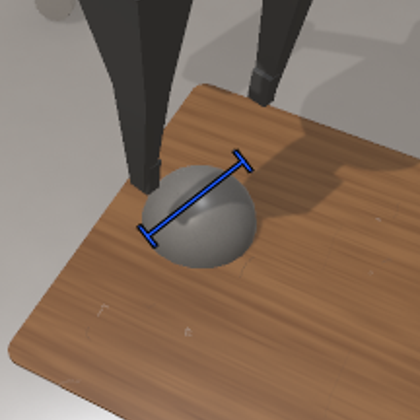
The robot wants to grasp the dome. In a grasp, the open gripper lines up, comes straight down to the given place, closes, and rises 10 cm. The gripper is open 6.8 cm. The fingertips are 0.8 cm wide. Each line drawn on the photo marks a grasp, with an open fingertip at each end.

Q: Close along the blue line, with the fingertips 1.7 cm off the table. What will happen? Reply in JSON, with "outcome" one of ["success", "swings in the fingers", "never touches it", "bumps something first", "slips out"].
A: {"outcome": "slips out"}
